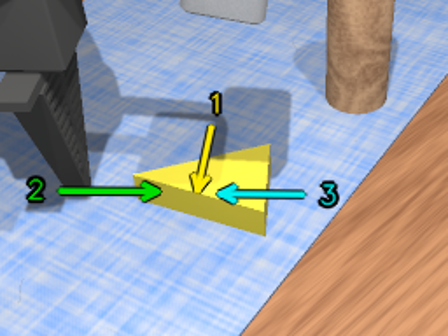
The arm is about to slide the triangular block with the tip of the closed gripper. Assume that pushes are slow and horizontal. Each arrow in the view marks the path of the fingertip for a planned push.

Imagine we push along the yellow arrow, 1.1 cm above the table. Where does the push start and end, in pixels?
From [211, 127] to [197, 190]

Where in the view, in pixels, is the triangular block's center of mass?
[223, 188]

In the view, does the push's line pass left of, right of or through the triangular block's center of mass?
Left of it

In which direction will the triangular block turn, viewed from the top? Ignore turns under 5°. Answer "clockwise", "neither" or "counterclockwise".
counterclockwise
